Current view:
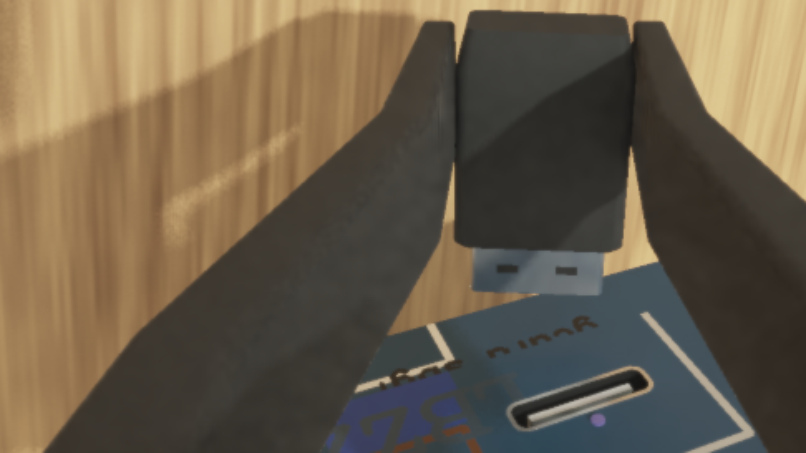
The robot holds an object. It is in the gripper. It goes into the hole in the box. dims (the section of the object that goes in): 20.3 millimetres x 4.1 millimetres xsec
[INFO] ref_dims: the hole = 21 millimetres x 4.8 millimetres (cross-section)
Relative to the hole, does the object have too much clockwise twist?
Yes.

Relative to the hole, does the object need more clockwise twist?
No.

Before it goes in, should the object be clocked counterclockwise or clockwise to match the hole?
counterclockwise

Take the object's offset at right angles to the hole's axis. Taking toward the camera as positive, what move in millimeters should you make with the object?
14 mm

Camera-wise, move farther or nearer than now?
Nearer

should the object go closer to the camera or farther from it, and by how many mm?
closer to the camera, 14 mm

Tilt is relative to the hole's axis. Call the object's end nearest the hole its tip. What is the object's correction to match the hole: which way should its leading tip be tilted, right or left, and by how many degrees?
Right, 2 degrees

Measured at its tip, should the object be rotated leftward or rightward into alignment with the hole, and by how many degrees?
Rightward, 2°

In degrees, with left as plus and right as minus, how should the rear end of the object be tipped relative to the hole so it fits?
+2°

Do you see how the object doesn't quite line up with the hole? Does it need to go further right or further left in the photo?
It needs to go further right.

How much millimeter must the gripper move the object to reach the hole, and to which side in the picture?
7 mm to the right

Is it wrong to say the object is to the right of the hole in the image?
Yes
